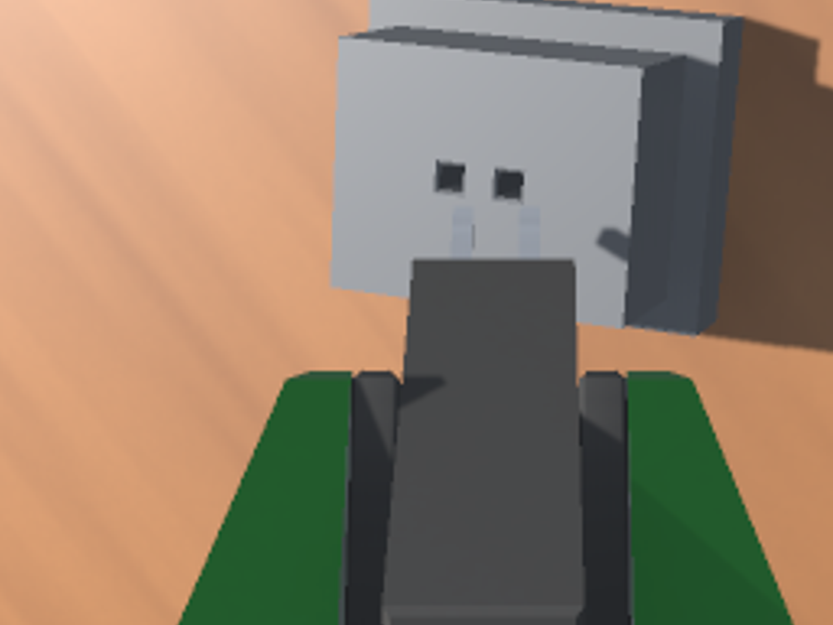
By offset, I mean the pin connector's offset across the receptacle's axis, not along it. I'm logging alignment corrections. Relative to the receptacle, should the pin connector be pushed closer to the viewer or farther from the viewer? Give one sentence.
It should be pushed farther from the viewer.
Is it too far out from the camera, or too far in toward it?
Too far in toward the camera, 2.5 mm.
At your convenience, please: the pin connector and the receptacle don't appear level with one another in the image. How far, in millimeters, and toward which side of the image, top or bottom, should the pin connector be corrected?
Toward the top, 2.0 mm
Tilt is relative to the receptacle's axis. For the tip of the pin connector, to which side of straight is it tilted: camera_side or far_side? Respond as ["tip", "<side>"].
["tip", "far_side"]
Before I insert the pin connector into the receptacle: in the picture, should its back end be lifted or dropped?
Lifted
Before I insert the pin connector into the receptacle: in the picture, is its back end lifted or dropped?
Dropped
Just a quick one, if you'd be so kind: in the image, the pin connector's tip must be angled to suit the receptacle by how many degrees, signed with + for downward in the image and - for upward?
+27°
